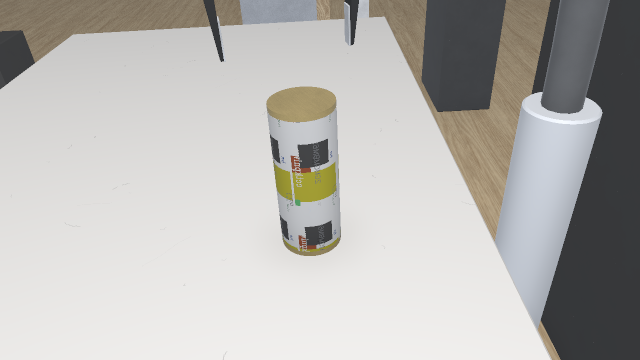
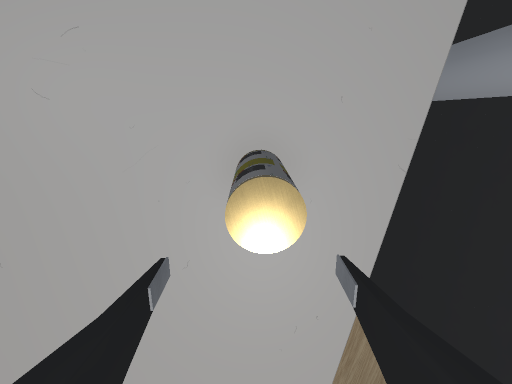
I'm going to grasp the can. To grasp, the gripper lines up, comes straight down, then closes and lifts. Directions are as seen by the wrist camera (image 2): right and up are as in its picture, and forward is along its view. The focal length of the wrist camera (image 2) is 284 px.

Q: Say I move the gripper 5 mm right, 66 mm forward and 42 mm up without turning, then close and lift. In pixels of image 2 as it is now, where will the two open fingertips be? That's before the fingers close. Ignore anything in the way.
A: [203, 186] and [318, 185]

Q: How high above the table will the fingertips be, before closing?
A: 102 mm

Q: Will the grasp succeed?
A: Yes.

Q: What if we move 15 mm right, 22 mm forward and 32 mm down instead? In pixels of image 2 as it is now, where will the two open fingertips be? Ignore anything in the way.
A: [207, 311] and [351, 309]

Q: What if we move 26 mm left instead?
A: [118, 266] and [285, 264]
